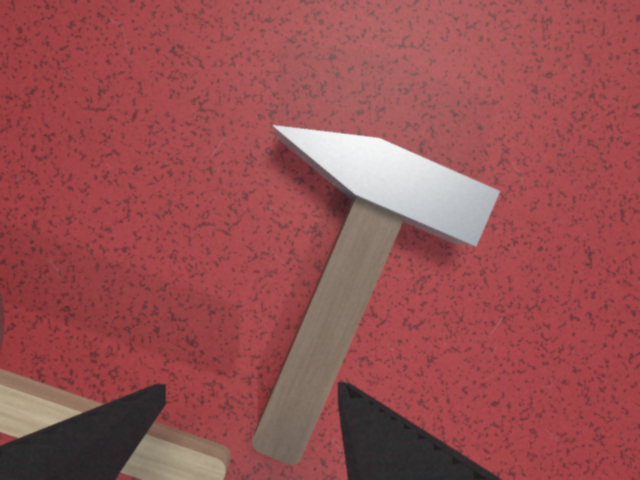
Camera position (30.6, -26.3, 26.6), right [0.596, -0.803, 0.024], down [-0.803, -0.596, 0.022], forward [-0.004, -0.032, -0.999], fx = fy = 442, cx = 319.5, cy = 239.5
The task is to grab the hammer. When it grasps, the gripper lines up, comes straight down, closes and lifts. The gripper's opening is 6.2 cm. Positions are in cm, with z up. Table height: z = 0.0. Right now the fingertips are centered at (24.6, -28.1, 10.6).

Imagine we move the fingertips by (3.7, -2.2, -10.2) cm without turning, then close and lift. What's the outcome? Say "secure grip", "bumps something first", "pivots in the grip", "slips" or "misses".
pivots in the grip

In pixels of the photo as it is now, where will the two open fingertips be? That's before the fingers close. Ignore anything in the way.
(288, 302) and (393, 302)

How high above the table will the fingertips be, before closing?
0.4 cm

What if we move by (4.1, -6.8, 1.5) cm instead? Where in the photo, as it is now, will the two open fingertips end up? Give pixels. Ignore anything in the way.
(391, 431) and (574, 429)
